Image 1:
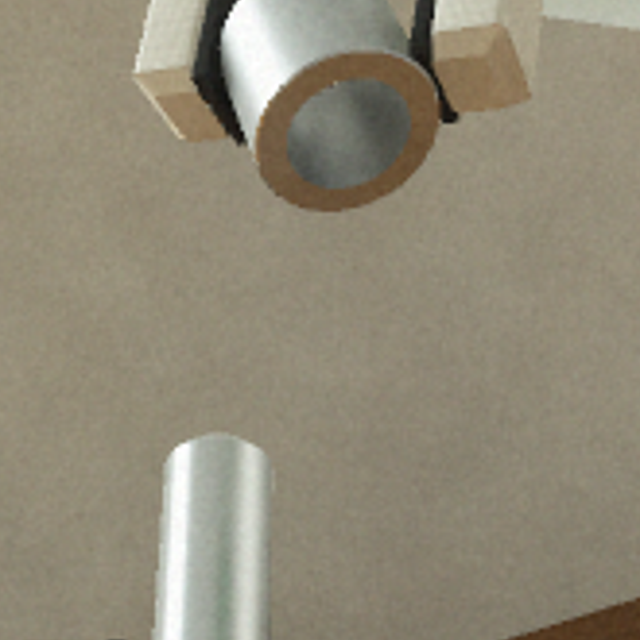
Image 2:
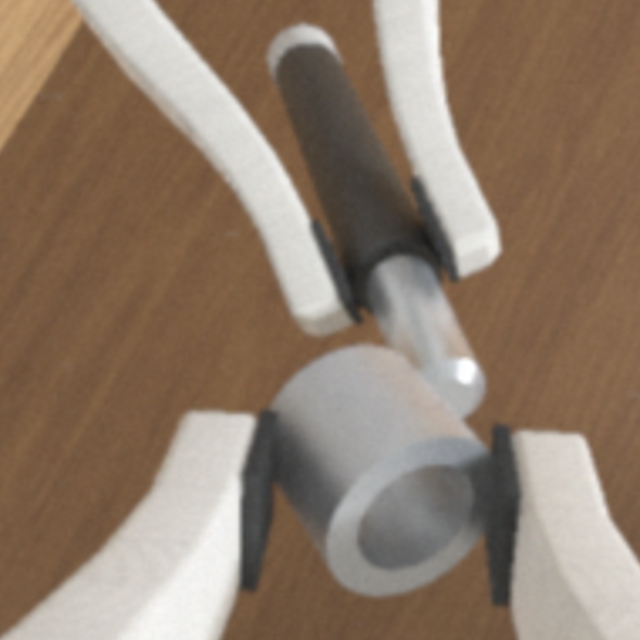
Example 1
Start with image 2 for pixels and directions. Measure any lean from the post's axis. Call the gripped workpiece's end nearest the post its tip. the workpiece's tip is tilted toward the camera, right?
yes
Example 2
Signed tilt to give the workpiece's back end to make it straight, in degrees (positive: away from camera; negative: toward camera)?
-5°
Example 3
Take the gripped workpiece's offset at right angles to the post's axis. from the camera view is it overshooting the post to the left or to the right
to the left
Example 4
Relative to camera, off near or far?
Near
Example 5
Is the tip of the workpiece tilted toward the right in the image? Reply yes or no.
no
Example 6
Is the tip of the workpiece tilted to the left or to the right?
The tip is tilted to the left.
